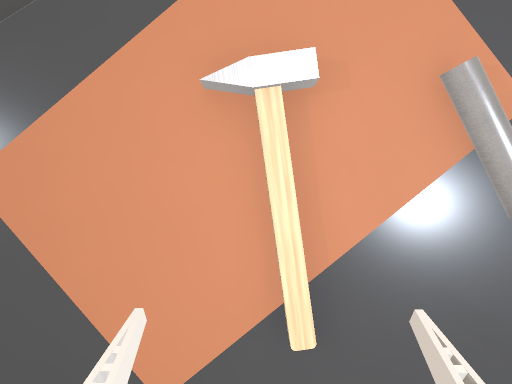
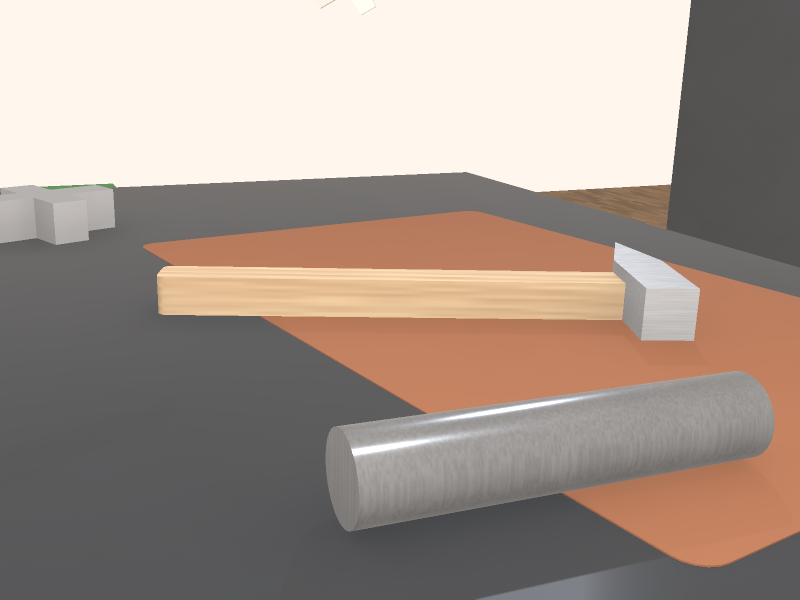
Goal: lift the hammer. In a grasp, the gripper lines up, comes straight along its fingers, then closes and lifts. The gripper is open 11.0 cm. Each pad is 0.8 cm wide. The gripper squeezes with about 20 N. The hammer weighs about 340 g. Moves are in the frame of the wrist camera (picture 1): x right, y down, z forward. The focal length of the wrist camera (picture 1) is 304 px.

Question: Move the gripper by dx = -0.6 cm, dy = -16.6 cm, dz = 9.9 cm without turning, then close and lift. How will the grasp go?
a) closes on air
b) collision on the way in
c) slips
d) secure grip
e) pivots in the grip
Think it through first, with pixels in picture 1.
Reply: Open fingertips: [185, 35] and [334, 36]
Their height above the table: 2.8 cm
Way in: clear.
Between the pads: nothing. They close 0.6 cm to the side of it.
Answer: a
